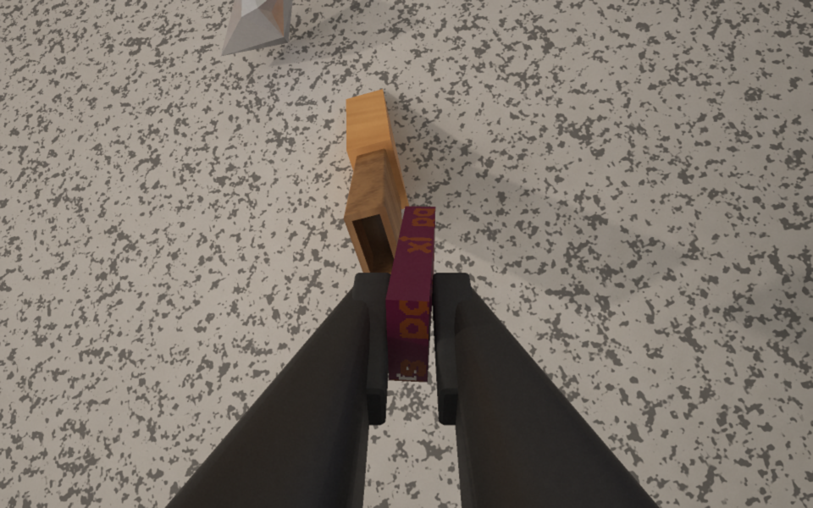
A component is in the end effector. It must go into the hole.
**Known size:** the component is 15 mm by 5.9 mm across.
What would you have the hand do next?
Swing the component's back end 7 deg right, pivoting on its tip. Twist it 14 deg counterclockwise, as seen from its back end. Shift the component 9.6 mm left and 6.6 mm farther from the camera. Then guide it straight in.
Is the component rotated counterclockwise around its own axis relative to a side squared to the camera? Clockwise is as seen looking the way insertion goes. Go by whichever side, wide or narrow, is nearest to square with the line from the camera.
Yes
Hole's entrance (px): (375, 247)
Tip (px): (420, 240)
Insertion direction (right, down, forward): [-0.05, -0.48, 0.87]
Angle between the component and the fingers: 5 deg
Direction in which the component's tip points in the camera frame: [0.07, -0.51, 0.86]
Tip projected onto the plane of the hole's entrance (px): (417, 219)
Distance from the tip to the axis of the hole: 11.6 mm
